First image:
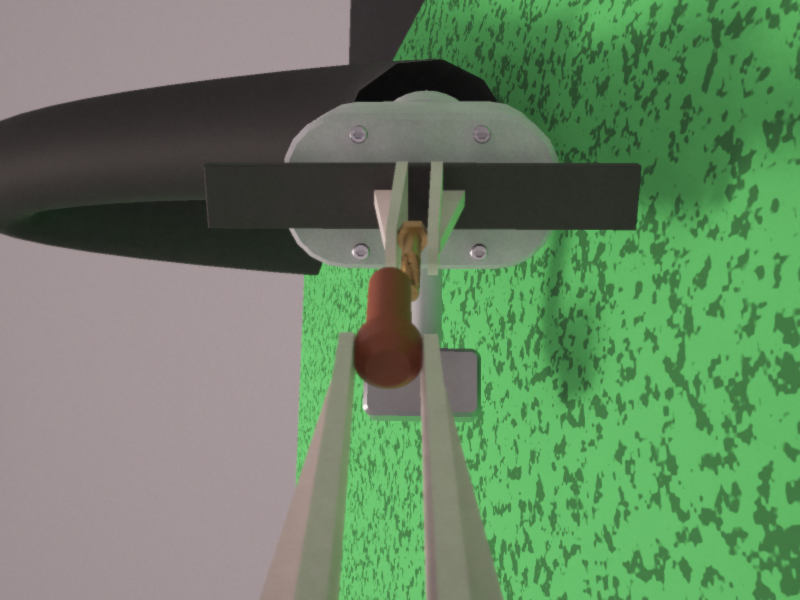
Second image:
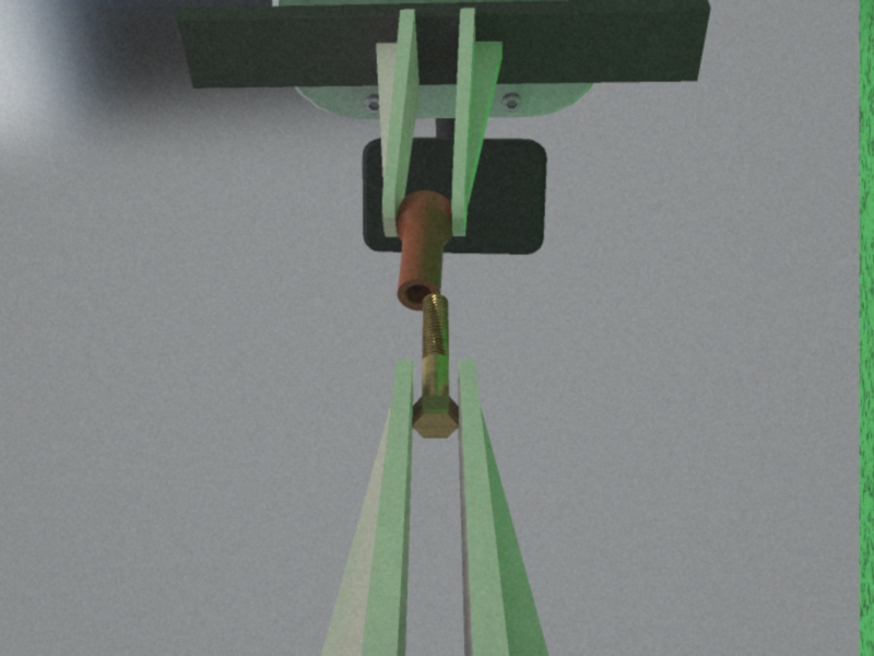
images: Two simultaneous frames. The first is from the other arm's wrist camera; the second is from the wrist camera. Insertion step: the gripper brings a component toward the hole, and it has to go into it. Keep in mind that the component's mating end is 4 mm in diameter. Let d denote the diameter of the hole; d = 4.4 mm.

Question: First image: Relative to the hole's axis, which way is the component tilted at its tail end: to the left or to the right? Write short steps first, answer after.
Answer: Tip at [408, 294]
20 mm back along its center line: [412, 242]
If it were straight, that would be at [407, 244]
The difference has a component of 4.3 px to the right
At about 4.88 px/mm, that's 4.3 / 4.88 = 0.9 mm
Its tail end leans asin(0.9 / 20) = 3° that way, so its tip points to the left
So: right
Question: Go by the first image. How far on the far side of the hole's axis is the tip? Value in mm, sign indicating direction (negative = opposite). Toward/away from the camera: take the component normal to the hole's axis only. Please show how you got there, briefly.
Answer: Tip at [408, 294], hole at [389, 285]
Gap along the axis ≈ 9.0 mm
Pushed straight in, it lands at [409, 320]
Its miss has a component of 35.0 px further from the camera
Scale that way ≈ 4.95 px/mm
Offset = 35.0 / 4.95 = 7.1 mm
So: 7.1
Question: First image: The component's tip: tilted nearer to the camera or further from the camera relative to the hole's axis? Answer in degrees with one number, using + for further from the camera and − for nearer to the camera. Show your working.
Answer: Tip at [408, 294]
20 mm back along its center line: [412, 242]
If it were straight, that would be at [407, 244]
The difference has a component of 2.0 px nearer to the camera
At about 4.35 px/mm, that's 2.0 / 4.35 = 0.5 mm
Its tail end leans asin(0.5 / 20) = 1° that way, so its tip points further from the camera
So: 1
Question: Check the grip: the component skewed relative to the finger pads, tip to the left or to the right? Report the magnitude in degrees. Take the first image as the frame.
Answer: 0 deg
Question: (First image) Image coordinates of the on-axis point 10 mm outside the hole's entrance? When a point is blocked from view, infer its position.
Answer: [390, 257]
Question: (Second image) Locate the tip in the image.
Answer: [435, 302]
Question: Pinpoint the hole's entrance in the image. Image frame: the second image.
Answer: [418, 295]
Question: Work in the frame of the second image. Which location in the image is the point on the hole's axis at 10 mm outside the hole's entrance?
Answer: [415, 338]
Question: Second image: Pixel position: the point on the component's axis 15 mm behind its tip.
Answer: [435, 376]
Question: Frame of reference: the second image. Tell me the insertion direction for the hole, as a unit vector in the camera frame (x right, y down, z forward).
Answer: [0.04, -0.71, 0.71]
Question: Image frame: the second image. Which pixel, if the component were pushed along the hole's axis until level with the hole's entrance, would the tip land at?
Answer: [438, 263]
